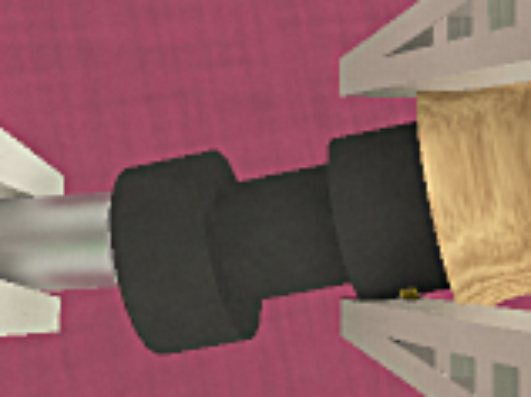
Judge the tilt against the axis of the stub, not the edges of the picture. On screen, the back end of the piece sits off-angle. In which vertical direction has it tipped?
Up
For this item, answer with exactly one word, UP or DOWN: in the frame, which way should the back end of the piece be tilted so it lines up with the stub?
DOWN
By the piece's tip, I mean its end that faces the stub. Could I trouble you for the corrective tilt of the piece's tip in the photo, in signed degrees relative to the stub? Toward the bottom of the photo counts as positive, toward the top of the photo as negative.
-8°
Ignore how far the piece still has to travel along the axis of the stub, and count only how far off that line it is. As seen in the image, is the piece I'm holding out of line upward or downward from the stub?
downward
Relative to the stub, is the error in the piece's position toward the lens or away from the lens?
Toward the lens
